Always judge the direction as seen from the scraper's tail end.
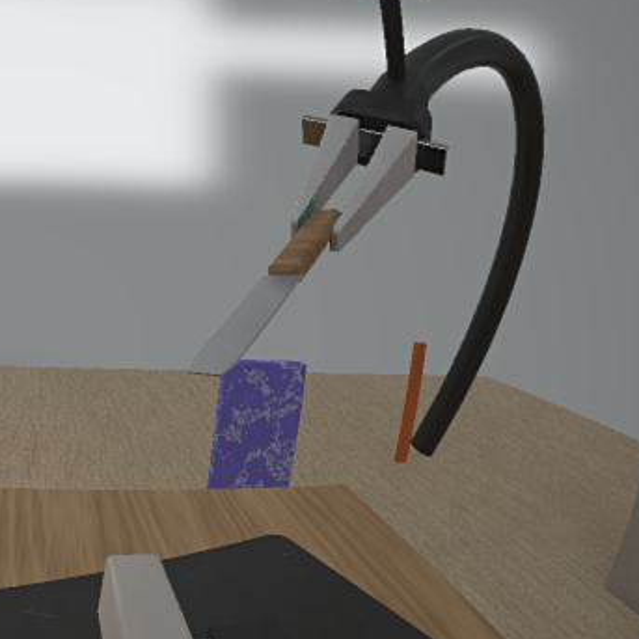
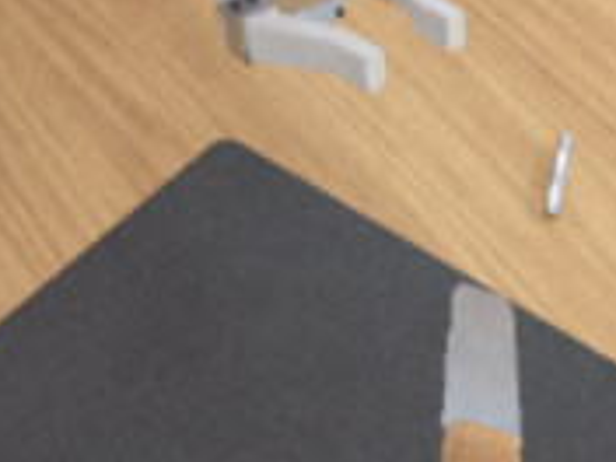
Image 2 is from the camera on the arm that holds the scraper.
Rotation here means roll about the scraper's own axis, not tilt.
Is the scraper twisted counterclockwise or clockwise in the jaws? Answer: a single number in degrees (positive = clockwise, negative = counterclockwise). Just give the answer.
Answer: 19.9
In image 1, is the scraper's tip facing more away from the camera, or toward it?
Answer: toward
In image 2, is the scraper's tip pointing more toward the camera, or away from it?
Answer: away
